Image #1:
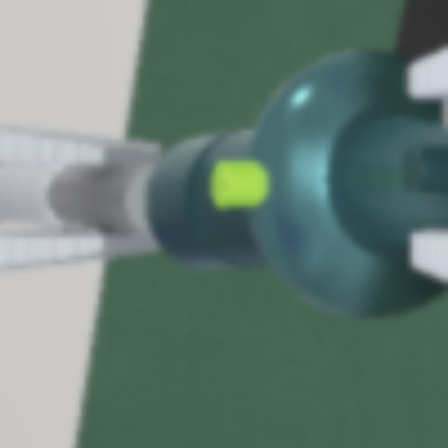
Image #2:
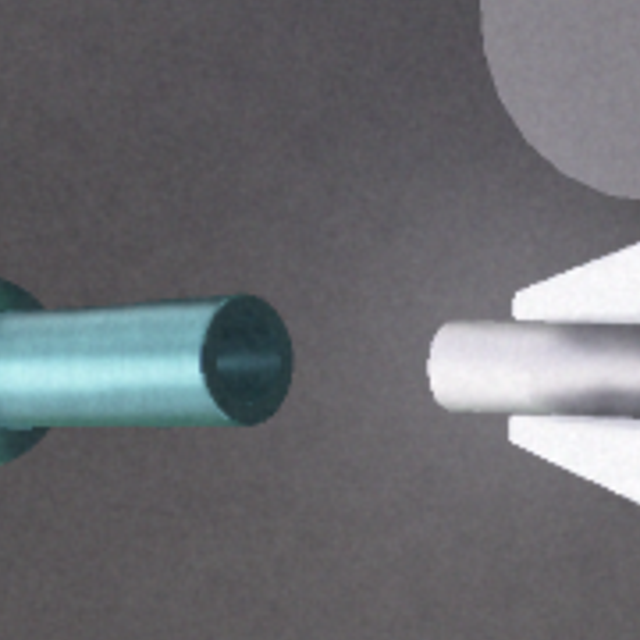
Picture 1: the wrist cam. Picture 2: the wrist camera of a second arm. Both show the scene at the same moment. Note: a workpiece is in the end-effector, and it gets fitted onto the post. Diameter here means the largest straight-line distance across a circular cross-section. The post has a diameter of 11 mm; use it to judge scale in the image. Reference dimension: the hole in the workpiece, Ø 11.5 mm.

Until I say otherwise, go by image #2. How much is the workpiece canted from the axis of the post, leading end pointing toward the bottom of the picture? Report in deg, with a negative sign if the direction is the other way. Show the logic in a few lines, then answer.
Leading end at (249, 360)
30 mm back along its center line: (86, 366)
If it were straight, that would be at (74, 354)
The difference has a component of 11.8 px toward the bottom of the picture
At about 7.22 px/mm, that's 11.8 / 7.22 = 1.6 mm
Its back end leans asin(1.6 / 30) = 3° that way, so its leading end points toward the top of the picture
Answer: -3
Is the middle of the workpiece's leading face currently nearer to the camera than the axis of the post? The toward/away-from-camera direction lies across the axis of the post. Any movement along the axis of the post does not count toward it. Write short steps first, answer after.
Image #2: leading end at (249, 360), post at (453, 365)
Image #1: leading end at (208, 202), post at (163, 200)
Let g be the gap along the axis, d the offset away from image #2's camera, and s the offset downward in image #2
s ≈ 0.1 mm
In image #2 it looks 26.1 mm out along the axis: 0.85 g - 0.52 d = 26.1
In image #1 it looks 5.7 mm out along the axis: 0.24 g + 0.97 d - 0.07 s = 5.7
Solving: g = 29.8 mm, d = -1.5 mm
Answer: Yes
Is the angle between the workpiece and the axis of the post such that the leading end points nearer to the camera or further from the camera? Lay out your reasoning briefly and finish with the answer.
Leading end at (249, 360)
30 mm back along its center line: (86, 366)
If it were straight, that would be at (74, 354)
The difference has a component of 11.3 px further from the camera
At about 5.53 px/mm, that's 11.3 / 5.53 = 2.0 mm
Its back end leans asin(2.0 / 30) = 4° that way, so its leading end points nearer to the camera
Answer: Nearer
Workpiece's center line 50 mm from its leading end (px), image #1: (364, 184)
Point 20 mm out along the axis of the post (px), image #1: (200, 202)
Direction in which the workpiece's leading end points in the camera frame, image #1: [-0.52, 0.09, 0.85]
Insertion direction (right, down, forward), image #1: [-0.46, 0.04, 0.89]
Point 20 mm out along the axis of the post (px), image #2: (318, 361)
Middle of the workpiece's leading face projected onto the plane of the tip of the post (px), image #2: (446, 366)
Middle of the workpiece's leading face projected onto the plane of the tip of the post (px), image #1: (152, 199)
